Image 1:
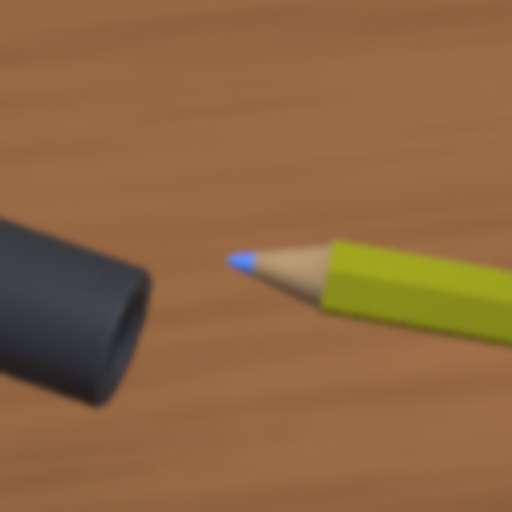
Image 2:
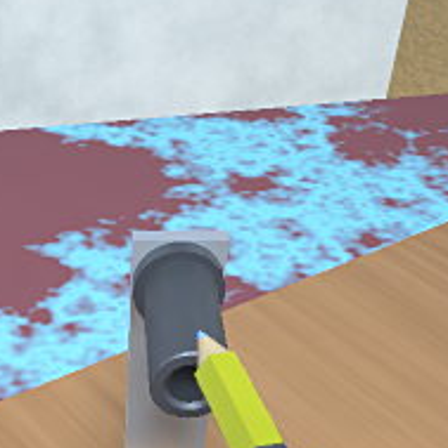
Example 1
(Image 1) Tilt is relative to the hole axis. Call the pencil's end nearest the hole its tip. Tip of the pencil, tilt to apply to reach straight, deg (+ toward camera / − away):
-8°

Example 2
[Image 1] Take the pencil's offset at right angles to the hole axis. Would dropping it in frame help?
Yes

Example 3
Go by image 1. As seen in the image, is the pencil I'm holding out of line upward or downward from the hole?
upward

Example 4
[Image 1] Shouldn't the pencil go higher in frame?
No

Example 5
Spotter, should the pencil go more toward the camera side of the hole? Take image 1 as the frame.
No

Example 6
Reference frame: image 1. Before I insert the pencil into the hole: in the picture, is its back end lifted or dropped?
Lifted
